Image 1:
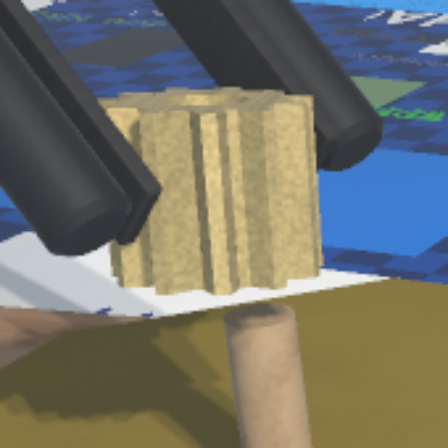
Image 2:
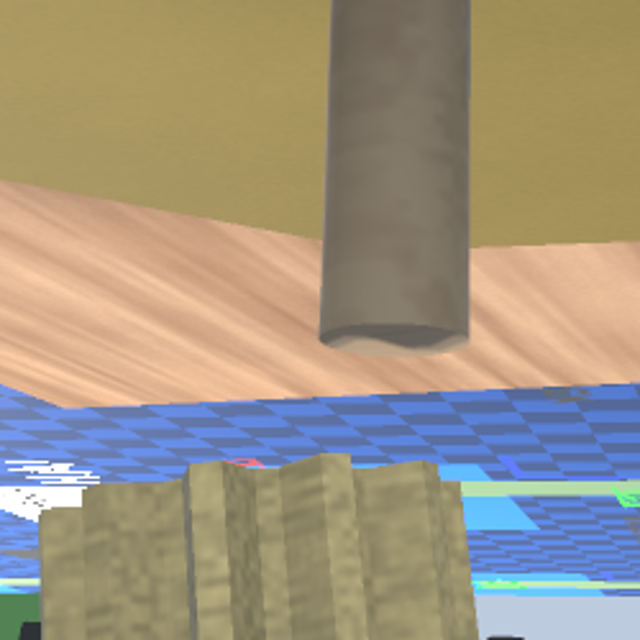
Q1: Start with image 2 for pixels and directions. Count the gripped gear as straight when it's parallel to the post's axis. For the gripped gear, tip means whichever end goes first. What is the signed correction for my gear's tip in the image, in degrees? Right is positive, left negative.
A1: 7°

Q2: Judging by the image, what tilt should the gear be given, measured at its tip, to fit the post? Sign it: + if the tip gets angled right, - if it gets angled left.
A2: 7°

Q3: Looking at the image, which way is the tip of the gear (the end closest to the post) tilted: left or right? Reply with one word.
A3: left

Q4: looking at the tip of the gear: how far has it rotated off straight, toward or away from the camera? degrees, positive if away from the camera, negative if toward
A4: +3°

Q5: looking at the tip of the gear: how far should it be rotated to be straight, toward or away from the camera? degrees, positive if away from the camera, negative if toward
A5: -3°

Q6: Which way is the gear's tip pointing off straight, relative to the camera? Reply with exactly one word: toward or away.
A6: away

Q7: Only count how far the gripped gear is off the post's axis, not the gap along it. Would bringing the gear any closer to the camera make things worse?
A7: No

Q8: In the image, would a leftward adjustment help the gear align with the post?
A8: No

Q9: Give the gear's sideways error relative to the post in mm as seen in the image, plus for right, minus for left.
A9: -8.9 mm
